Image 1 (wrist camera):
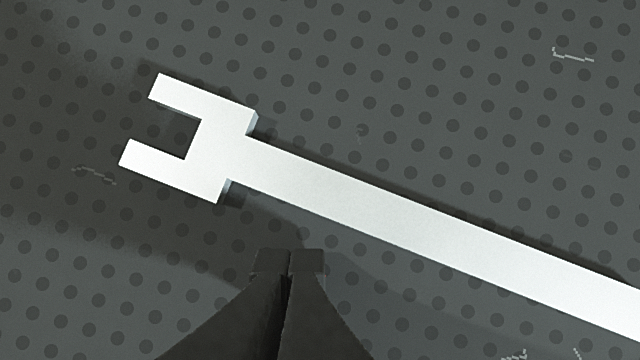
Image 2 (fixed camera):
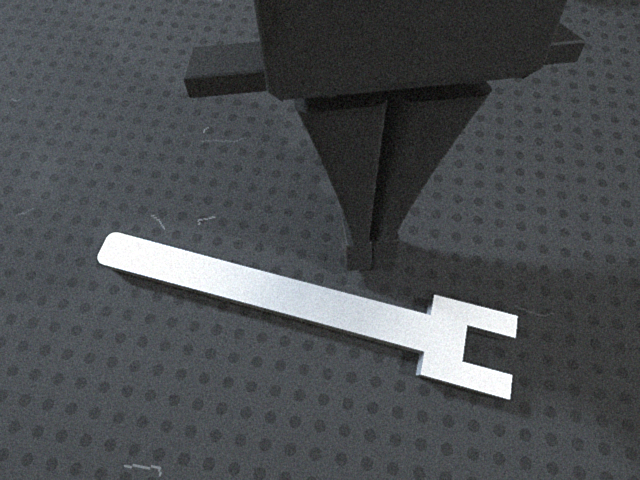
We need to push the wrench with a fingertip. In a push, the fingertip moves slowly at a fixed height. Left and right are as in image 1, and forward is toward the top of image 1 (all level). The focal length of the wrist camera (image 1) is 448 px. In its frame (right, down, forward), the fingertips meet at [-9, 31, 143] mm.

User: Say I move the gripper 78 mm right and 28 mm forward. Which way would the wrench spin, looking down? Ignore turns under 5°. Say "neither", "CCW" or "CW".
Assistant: CCW

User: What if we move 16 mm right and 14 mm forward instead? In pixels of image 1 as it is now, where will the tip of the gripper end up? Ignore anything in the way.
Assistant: [340, 231]
